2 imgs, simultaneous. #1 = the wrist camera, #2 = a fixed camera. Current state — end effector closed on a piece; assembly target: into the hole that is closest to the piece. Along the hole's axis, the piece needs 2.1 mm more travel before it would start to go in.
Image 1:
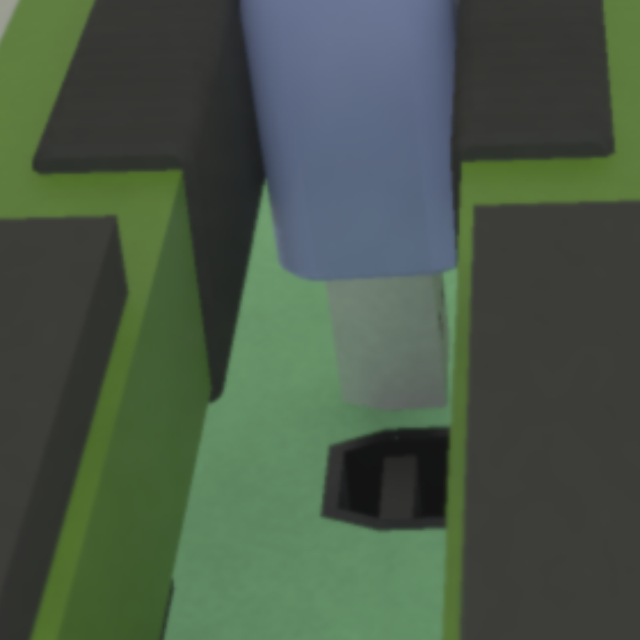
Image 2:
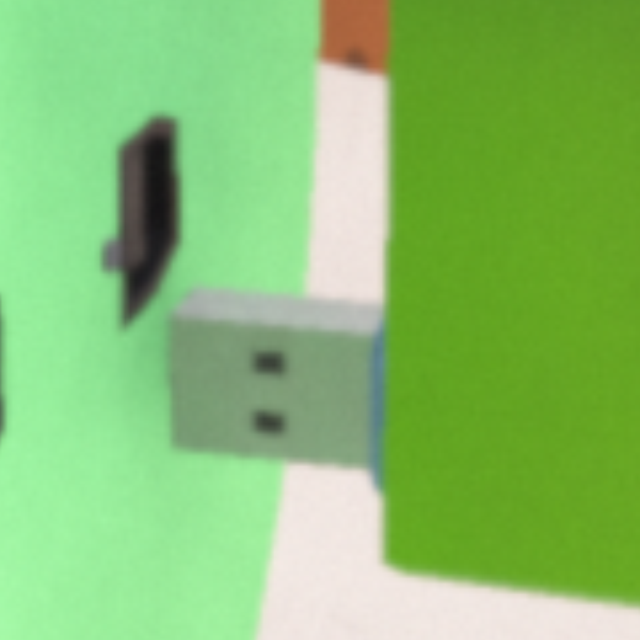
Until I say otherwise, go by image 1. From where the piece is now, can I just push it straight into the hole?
Not yet. Move the piece 0.7 mm to the left and 8.5 mm toward the viewer. Then push it straight in.
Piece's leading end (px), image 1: [397, 376]
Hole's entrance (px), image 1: [397, 477]
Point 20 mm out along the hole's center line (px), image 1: [372, 230]
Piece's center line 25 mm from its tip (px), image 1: [359, 68]
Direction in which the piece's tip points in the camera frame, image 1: [0.08, 0.86, 0.51]
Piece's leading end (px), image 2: [188, 357]
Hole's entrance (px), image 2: [149, 211]
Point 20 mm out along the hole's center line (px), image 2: [509, 247]
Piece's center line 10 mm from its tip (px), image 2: [365, 375]
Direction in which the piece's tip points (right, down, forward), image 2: [-0.90, -0.12, 0.41]
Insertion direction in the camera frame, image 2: [-0.89, -0.14, 0.43]
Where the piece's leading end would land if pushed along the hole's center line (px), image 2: [153, 353]
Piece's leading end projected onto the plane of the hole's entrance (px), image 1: [399, 399]
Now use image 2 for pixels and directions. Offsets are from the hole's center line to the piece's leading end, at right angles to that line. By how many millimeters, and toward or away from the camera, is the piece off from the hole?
3.6 mm away from the camera.
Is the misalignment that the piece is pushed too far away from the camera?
Yes
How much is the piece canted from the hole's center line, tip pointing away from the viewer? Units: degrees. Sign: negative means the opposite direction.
-0.9
